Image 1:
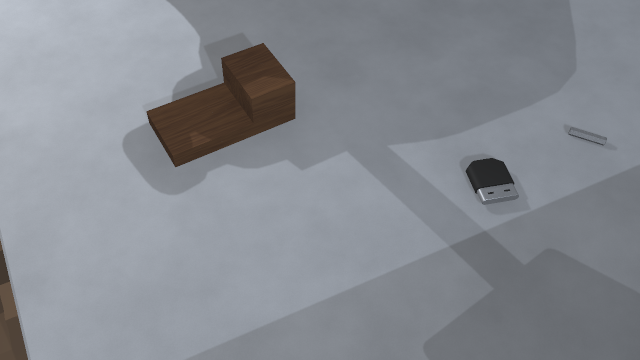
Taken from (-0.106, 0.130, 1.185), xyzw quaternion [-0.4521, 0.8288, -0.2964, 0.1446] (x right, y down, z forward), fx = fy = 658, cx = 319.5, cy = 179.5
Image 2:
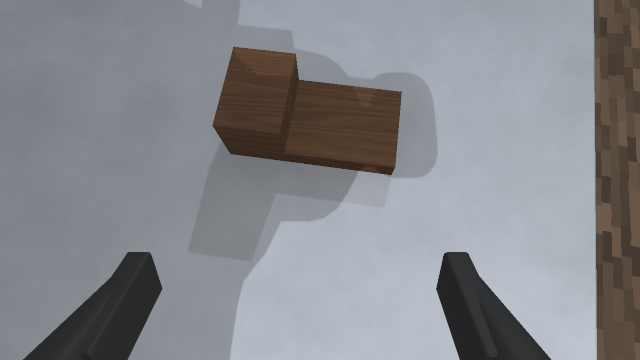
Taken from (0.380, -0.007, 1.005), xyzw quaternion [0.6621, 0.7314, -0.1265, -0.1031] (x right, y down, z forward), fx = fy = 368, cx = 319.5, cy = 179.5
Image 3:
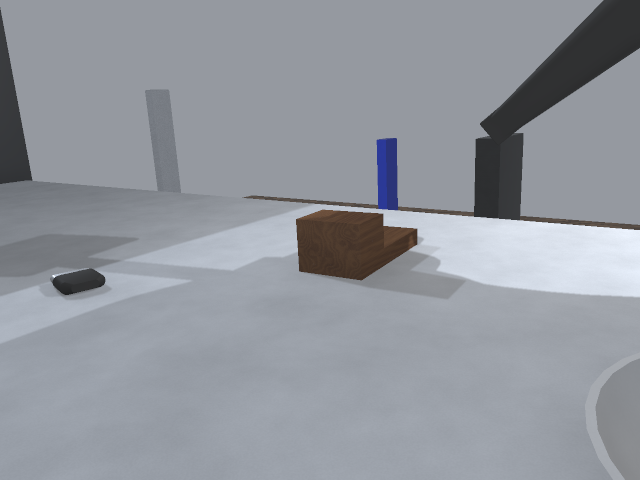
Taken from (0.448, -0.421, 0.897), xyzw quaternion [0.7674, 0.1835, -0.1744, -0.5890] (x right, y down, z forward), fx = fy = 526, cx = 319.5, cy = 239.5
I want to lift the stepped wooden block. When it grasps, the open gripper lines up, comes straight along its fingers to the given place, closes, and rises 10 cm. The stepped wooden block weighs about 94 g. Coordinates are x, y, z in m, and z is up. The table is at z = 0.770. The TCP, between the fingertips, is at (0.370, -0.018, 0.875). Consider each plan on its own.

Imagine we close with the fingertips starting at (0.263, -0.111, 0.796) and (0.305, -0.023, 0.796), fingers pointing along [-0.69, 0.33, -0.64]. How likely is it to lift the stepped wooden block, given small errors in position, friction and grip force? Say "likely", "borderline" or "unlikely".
borderline

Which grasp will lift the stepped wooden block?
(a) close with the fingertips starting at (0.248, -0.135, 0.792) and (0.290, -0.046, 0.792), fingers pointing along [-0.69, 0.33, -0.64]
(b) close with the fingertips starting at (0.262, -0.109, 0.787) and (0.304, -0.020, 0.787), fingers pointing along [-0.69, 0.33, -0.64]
(b)

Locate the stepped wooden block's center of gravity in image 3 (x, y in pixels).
(353, 242)
